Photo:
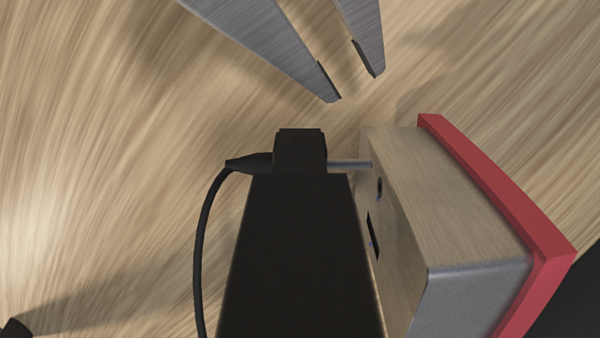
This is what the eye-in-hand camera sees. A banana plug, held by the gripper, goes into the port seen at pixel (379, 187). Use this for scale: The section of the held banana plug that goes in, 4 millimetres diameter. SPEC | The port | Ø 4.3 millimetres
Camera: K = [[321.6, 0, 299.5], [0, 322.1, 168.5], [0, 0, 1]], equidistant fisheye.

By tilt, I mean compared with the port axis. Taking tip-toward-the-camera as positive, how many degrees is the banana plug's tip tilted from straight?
7 degrees

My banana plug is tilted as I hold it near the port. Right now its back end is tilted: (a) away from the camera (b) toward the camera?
a

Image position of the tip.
(372, 164)

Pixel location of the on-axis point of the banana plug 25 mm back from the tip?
(305, 164)

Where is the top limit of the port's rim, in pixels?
(379, 181)

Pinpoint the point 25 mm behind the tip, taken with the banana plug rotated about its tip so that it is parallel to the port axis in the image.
(305, 163)

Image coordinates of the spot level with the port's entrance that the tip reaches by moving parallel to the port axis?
(378, 164)
